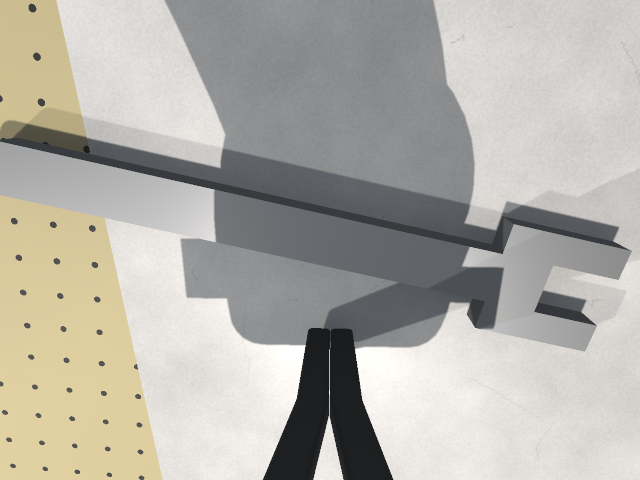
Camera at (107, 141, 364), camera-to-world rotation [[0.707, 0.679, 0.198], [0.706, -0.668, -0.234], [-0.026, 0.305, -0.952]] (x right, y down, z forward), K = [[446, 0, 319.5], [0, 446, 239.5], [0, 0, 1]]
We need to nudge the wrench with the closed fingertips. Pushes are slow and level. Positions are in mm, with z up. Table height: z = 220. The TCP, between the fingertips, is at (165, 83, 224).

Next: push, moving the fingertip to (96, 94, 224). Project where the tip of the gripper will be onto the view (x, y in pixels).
(201, 181)

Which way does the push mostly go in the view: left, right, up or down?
up

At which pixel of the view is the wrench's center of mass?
(333, 238)

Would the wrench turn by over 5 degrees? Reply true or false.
true
